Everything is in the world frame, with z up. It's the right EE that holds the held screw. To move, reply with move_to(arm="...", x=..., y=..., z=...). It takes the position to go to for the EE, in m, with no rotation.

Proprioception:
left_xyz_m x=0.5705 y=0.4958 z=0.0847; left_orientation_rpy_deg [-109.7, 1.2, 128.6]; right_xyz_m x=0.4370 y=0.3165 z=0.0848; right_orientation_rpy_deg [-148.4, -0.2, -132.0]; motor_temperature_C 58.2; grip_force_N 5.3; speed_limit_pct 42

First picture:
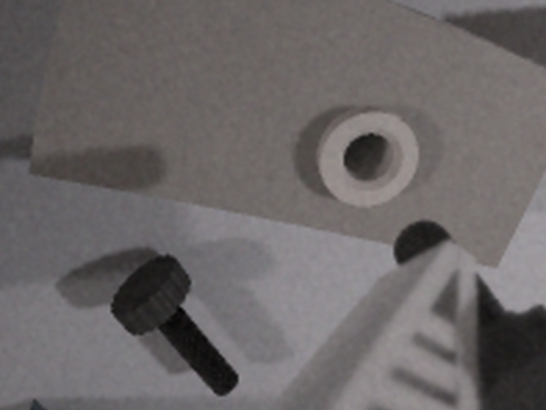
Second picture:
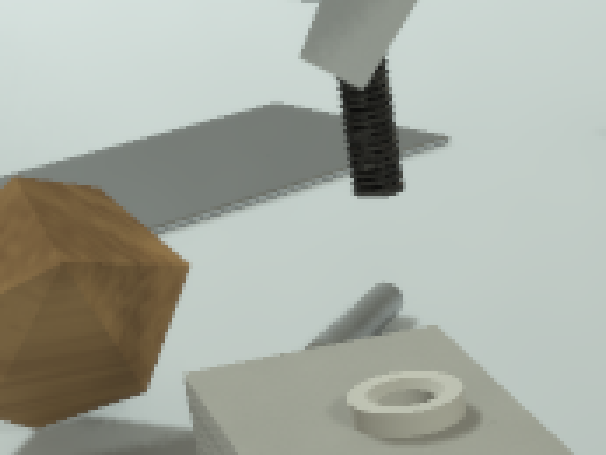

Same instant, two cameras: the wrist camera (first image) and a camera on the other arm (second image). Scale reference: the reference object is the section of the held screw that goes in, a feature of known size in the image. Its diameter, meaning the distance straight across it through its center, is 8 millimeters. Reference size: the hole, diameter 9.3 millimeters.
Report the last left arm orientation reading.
[-109.7, 1.2, 128.6]

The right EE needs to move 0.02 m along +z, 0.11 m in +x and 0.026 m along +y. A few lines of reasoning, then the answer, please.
Now at x=0.4370 y=0.3165 z=0.0848
Move by x=0.1100 y=0.0260 z=0.0200
x: 0.4370 + 0.1100 = 0.5470
y: 0.3165 + 0.0260 = 0.3425
z: 0.0848 + 0.0200 = 0.1048
Final answer: move_to(arm="right", x=0.5470, y=0.3425, z=0.1048)
